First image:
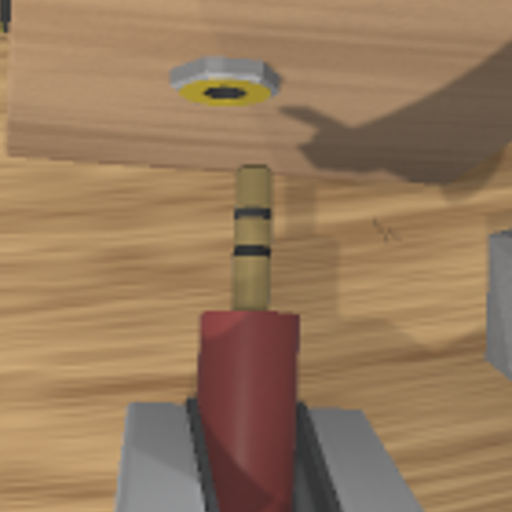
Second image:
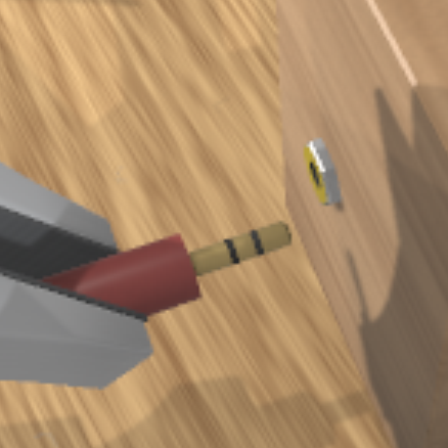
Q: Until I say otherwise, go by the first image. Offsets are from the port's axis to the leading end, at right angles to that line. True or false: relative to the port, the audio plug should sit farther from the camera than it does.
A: False
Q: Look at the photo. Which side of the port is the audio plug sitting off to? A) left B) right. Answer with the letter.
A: B
